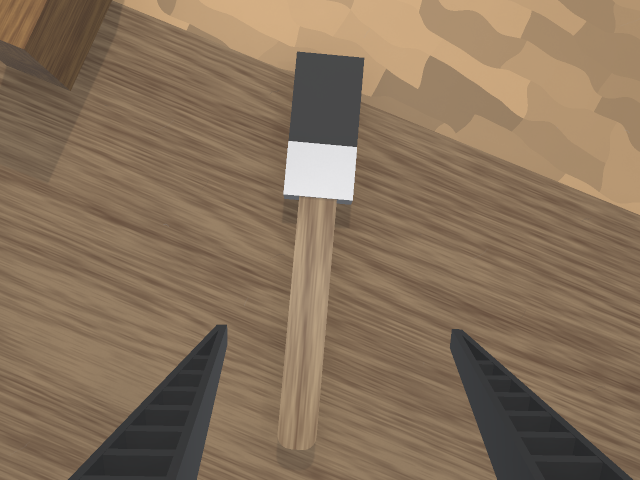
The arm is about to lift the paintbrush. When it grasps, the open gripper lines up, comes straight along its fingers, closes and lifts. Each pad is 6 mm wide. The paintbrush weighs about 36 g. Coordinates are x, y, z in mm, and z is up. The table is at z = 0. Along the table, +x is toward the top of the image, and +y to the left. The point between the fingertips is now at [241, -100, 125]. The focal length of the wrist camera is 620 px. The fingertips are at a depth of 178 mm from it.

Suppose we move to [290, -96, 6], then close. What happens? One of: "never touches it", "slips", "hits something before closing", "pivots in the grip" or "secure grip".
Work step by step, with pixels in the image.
Open fingertips: [251, 218] and [383, 221]
Their height above the table: 6 mm
Way in: clear.
The fingers overlap it by 8 mm from their tips.
Width at the pads: 18 mm
Once gripped, the pads press on it head-on.
Weight: about 36 g
Center of mass: [316, 219]
The pads can hold that.
Answer: secure grip
